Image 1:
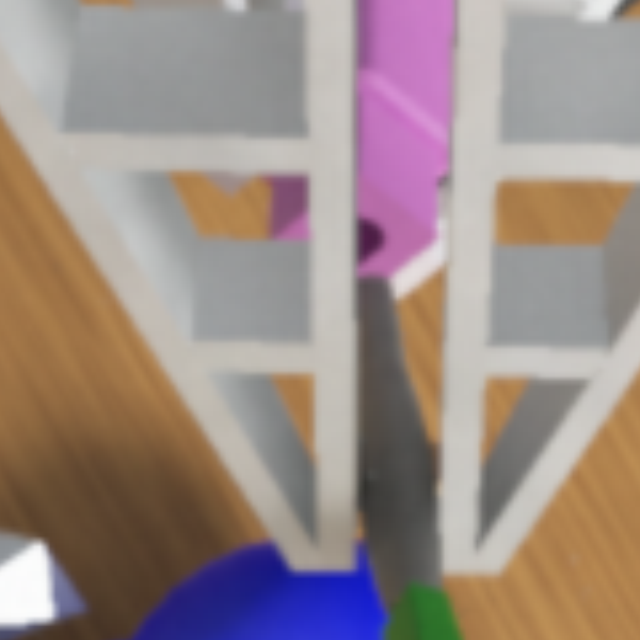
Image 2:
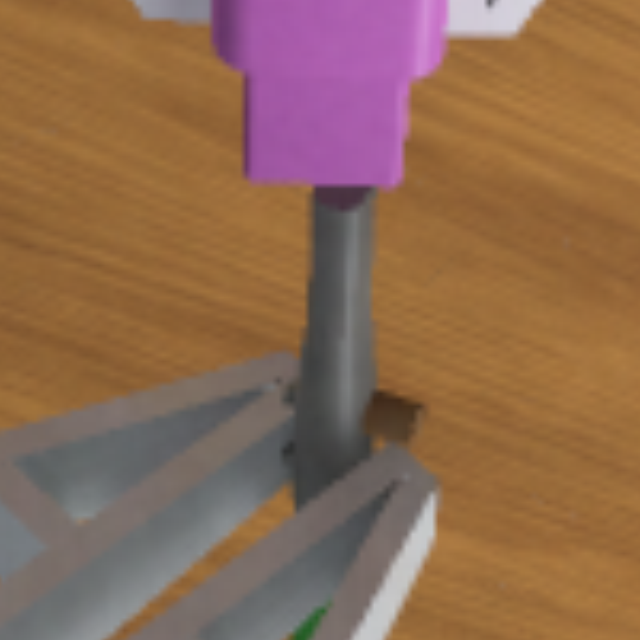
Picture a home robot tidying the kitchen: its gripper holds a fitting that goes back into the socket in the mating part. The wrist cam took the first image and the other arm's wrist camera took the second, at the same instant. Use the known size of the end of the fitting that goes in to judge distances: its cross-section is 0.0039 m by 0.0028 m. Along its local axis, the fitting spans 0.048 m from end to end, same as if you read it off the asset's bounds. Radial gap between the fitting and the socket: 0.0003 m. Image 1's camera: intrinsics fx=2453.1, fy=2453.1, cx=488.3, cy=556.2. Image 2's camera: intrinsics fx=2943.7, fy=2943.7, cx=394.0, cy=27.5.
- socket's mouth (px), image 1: [353, 242]
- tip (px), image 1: [368, 297]
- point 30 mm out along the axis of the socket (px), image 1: [345, 574]
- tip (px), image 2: [344, 184]
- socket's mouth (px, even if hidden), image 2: [325, 116]
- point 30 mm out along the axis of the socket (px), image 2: [308, 464]
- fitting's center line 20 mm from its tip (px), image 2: [333, 453]
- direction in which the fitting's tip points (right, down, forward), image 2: [0.04, -0.77, -0.64]
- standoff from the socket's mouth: 4.8 mm
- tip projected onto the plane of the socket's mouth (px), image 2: [347, 121]
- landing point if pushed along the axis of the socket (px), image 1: [368, 249]
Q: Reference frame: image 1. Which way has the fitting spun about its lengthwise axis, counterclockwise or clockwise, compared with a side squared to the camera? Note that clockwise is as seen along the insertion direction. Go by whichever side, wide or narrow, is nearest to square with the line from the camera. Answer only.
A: clockwise
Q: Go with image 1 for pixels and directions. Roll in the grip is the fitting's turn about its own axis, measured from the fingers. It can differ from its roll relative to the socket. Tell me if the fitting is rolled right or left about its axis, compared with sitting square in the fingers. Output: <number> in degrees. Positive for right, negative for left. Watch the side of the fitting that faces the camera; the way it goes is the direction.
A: 23
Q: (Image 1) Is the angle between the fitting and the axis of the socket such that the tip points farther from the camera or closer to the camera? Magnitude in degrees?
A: farther, 5°
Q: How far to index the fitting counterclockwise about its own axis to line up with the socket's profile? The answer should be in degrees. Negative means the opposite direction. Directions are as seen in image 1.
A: -20
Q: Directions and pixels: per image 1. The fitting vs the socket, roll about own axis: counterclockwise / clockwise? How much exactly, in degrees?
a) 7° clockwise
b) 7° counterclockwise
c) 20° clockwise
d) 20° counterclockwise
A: d
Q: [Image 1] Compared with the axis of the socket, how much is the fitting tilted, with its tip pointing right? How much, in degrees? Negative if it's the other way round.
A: -5
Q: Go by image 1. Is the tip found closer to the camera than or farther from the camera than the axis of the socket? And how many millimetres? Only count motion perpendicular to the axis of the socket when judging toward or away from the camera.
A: farther, 0.5 mm
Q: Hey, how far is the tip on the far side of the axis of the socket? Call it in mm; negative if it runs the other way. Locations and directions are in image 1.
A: 0.5
